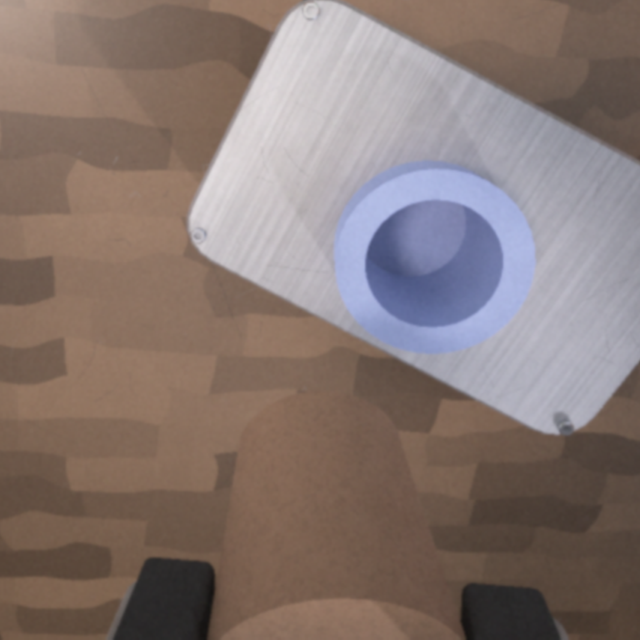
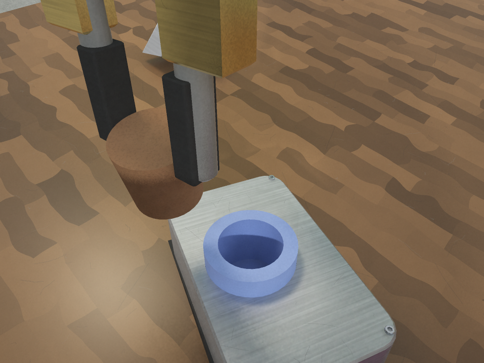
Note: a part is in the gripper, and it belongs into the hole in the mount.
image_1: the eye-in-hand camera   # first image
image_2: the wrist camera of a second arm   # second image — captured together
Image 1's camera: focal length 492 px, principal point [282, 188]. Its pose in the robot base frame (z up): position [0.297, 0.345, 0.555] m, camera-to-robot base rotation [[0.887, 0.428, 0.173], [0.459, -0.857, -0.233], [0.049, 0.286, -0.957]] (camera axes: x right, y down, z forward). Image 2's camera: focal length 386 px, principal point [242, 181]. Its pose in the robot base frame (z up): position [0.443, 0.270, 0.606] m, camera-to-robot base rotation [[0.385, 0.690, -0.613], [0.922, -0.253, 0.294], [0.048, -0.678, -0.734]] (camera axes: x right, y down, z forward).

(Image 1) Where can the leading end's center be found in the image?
[319, 453]
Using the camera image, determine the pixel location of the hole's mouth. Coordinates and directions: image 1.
[433, 265]
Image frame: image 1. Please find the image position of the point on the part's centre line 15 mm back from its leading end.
[326, 543]
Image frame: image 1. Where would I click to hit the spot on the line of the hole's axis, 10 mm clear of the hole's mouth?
[443, 283]
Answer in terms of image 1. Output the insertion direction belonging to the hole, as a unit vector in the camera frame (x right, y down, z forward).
[0.09, -0.22, 0.97]
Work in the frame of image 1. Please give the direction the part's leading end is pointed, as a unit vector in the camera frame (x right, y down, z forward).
[0.00, -0.38, 0.92]
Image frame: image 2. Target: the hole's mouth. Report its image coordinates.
[250, 242]
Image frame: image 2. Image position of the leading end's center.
[169, 190]
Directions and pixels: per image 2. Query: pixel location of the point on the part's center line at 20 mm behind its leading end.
[158, 157]
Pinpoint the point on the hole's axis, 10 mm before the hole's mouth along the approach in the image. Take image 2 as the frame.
[250, 227]
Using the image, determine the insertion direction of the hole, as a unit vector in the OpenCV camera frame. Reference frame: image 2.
[0.01, 0.78, 0.63]
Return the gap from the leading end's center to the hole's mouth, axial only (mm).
33.3
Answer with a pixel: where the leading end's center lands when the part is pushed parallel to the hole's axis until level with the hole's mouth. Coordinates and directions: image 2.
[178, 245]
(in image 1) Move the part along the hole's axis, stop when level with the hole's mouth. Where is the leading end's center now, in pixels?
[321, 350]
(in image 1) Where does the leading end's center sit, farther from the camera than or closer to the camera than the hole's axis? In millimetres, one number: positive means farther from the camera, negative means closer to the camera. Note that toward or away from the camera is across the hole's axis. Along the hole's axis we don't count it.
16.2
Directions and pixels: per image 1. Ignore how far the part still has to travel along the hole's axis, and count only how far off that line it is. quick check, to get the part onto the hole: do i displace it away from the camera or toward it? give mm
toward the camera, 16.2 mm
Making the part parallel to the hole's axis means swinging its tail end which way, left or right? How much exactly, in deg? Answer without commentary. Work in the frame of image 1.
2° left
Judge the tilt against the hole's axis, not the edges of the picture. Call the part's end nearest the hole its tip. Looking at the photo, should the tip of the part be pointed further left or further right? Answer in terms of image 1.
It should be pointed further right.
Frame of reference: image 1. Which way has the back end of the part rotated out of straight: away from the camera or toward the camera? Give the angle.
Away from the camera, 11°
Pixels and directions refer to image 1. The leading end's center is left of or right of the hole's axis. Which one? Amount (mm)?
29.4 mm left
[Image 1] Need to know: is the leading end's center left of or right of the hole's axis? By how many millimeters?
29.4 mm left
